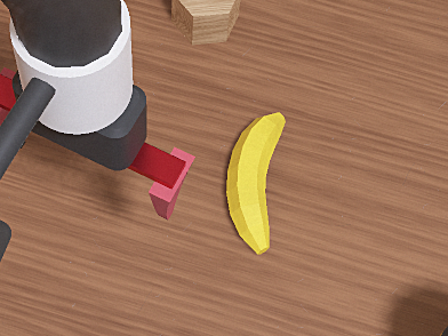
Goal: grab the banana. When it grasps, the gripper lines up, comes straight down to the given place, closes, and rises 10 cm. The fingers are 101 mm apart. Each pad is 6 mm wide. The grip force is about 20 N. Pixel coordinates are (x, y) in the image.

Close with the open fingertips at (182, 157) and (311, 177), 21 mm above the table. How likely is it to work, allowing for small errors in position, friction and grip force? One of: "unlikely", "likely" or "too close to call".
too close to call
